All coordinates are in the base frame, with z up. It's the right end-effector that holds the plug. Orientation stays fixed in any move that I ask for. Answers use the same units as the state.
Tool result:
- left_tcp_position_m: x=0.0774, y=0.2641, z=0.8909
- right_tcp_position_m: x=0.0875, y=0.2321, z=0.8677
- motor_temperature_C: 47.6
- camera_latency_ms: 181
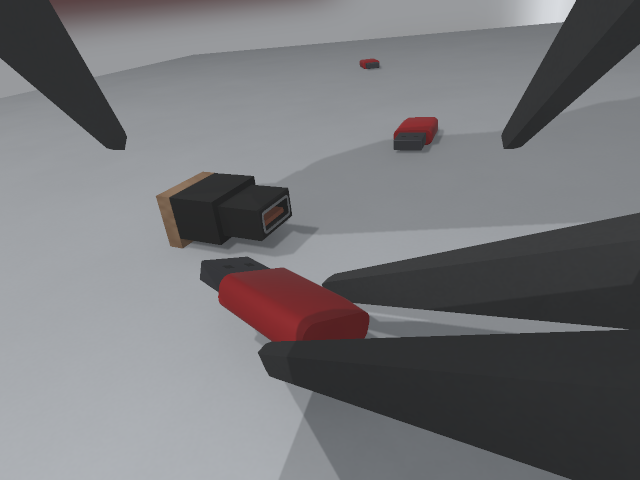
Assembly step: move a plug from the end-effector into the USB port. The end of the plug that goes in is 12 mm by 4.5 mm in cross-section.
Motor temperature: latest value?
47.6 C
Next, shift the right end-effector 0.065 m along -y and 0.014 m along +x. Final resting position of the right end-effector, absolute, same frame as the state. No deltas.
x=0.1015, y=0.1671, z=0.8677
